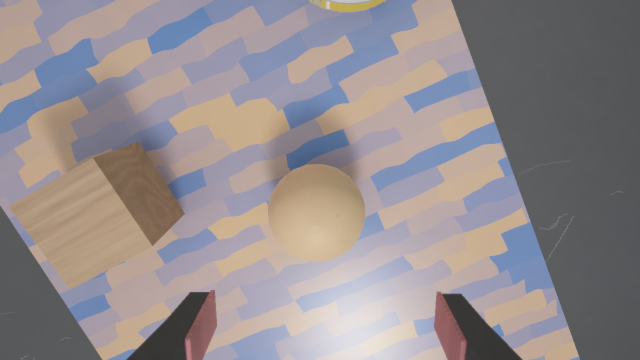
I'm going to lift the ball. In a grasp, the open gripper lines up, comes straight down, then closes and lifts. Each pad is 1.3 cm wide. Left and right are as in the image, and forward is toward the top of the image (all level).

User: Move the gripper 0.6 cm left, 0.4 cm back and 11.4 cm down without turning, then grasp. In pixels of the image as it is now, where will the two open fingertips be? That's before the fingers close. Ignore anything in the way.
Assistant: [254, 210] and [375, 210]

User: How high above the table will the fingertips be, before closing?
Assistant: 2.5 cm

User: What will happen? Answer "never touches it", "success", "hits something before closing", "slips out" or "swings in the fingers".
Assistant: success
